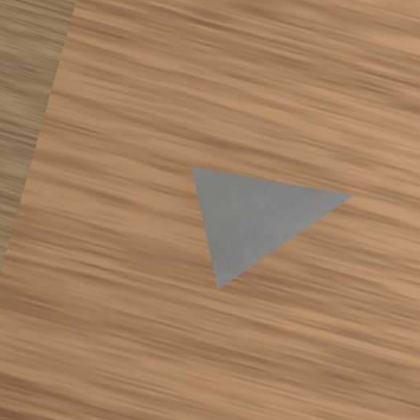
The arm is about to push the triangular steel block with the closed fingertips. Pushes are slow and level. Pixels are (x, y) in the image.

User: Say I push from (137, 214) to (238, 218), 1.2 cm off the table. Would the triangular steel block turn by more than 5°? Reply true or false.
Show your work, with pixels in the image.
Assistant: In the image, it goes mostly right.
The center of mass is at (255, 217).
The push's line passes through the center of mass.
Pushing right, through the center of mass, slides it with almost no turn.
Answer: false
